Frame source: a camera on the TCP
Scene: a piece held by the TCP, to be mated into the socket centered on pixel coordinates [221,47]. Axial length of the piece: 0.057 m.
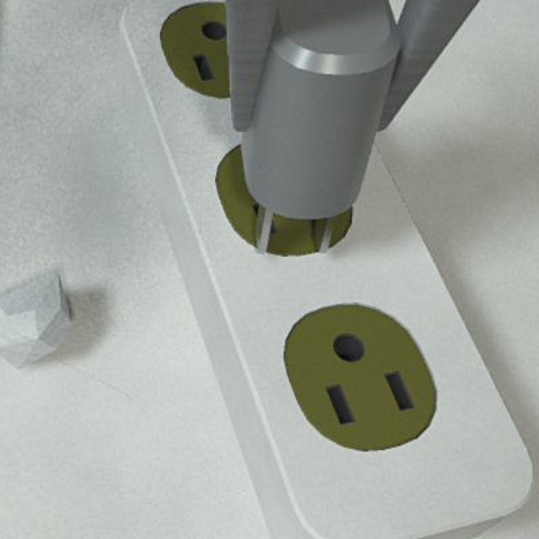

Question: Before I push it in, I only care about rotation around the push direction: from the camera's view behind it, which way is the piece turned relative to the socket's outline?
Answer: Clockwise

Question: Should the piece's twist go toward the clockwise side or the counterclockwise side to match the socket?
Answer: counterclockwise

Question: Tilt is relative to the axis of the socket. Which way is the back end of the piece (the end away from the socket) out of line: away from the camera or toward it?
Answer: Away from the camera

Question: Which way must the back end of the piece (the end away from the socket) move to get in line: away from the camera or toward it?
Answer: Toward it

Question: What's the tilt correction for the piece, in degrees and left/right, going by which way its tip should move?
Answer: 7° left

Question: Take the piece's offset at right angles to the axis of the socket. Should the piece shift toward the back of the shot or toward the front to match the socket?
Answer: Toward the back

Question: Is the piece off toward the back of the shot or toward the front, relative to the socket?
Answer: Toward the front

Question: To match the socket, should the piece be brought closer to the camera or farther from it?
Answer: Farther

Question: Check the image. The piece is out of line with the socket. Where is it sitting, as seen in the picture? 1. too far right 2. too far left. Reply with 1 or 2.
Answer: 1
